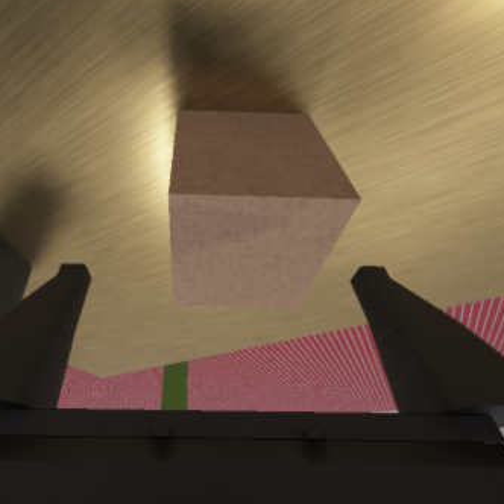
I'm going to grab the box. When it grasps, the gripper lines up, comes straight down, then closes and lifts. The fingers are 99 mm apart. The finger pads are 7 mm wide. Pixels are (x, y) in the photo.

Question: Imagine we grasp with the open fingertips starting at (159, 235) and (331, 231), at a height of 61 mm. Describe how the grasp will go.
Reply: It's held firmly, and lifts cleanly.
